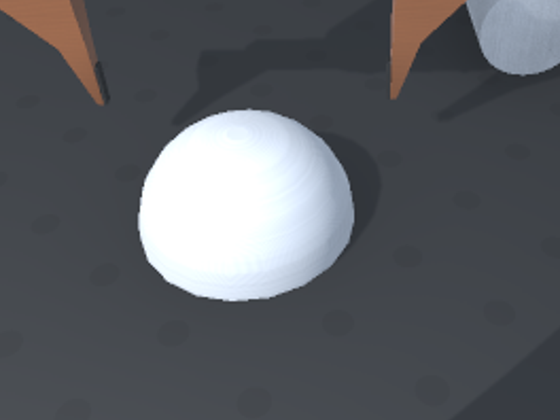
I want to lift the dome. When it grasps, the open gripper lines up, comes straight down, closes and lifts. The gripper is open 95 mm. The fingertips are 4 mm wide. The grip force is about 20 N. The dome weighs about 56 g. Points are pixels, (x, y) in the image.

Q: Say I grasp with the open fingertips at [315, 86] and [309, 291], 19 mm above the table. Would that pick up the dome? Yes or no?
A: No
